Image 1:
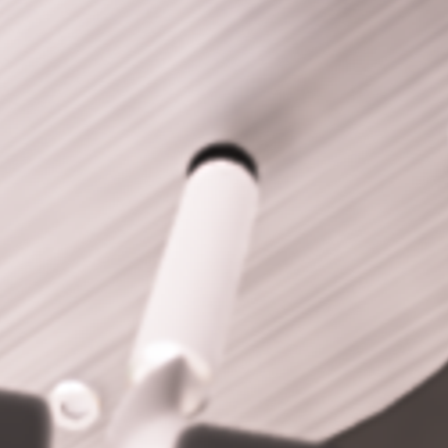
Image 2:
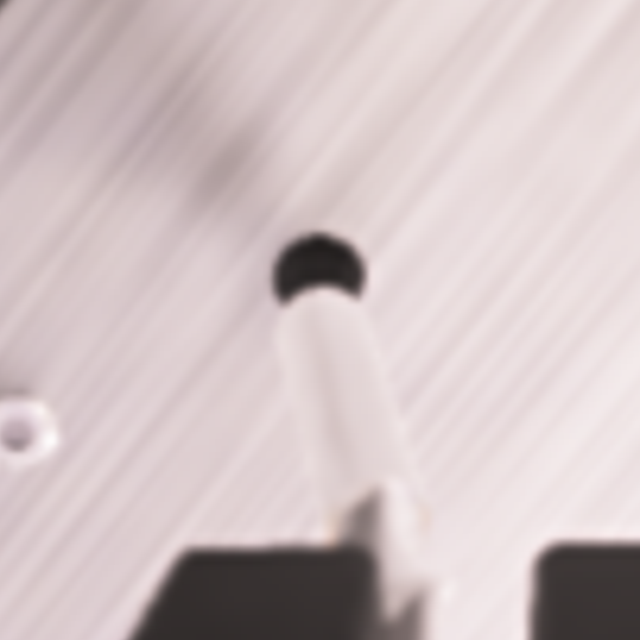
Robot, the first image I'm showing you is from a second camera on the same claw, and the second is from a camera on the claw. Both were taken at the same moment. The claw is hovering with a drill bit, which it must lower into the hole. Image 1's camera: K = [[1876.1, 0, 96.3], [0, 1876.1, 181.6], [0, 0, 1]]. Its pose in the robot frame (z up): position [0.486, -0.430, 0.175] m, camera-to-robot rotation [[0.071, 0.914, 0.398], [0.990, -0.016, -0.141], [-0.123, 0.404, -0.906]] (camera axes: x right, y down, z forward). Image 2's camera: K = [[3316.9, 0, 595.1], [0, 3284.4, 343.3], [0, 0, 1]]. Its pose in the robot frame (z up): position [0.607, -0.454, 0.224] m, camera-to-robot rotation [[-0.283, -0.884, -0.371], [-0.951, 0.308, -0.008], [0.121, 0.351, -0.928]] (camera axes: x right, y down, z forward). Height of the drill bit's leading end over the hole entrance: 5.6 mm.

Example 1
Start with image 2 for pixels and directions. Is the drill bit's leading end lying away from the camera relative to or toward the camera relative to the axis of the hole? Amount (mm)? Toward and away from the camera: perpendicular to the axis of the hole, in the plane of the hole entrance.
away, 1.2 mm
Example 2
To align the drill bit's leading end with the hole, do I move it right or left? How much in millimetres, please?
right, 0.2 mm
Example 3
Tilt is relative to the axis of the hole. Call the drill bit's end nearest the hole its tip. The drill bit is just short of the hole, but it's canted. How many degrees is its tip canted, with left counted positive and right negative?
+2.9°
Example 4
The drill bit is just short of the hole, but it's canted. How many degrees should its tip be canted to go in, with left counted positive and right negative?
-2.9°
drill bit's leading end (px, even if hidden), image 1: (223, 191)
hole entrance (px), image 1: (222, 174)
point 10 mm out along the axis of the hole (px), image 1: (214, 230)
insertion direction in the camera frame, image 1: [0.12, -0.40, 0.91]
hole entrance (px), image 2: (319, 277)
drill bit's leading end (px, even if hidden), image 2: (322, 330)
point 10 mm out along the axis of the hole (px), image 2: (326, 337)
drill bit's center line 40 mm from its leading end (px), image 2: (406, 627)
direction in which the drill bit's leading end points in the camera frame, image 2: [-0.17, -0.34, 0.92]
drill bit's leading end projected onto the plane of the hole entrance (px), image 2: (317, 296)
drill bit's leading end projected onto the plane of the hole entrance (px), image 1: (227, 161)
